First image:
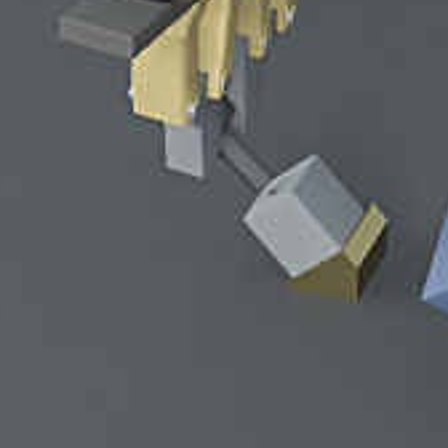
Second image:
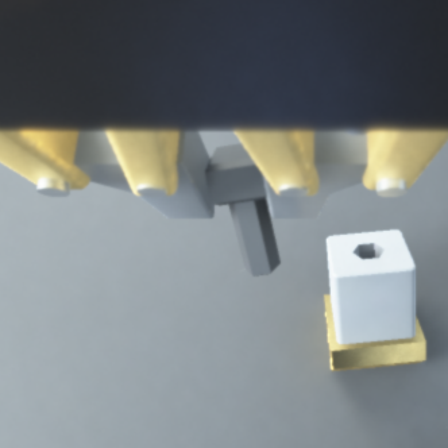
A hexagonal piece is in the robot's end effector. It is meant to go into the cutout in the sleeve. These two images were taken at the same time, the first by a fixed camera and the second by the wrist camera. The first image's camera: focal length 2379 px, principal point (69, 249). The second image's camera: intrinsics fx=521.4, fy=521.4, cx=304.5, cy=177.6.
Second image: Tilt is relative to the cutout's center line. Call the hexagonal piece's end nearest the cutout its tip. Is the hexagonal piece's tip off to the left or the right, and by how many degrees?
The right, 5°
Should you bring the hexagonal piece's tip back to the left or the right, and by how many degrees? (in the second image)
The left, 5°
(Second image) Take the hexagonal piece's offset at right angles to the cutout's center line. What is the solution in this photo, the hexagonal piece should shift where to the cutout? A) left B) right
B
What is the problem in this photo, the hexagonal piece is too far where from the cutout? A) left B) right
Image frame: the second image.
A
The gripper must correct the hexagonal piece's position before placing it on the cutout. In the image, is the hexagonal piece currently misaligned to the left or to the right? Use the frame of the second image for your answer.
To the left
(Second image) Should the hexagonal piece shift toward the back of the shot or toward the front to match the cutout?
Toward the back
